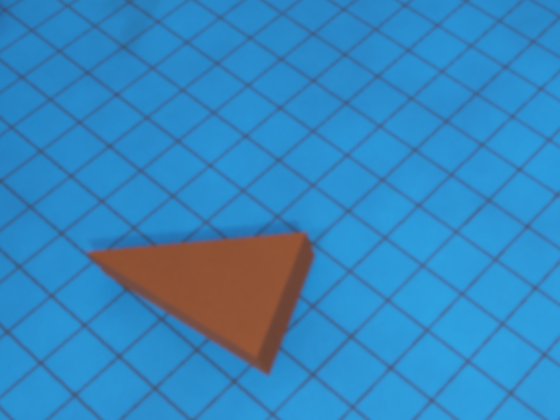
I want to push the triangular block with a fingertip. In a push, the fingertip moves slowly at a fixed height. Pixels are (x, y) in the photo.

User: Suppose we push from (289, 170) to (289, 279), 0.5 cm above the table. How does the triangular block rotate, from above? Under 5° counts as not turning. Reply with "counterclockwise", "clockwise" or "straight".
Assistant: clockwise
